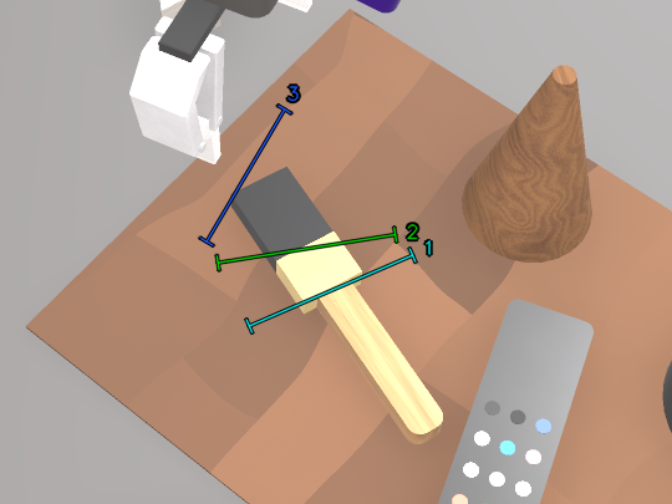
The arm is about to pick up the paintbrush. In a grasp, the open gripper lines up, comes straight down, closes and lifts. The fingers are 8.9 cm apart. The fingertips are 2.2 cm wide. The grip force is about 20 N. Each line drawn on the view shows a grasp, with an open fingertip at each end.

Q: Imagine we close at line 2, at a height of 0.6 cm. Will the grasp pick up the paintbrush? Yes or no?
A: Yes
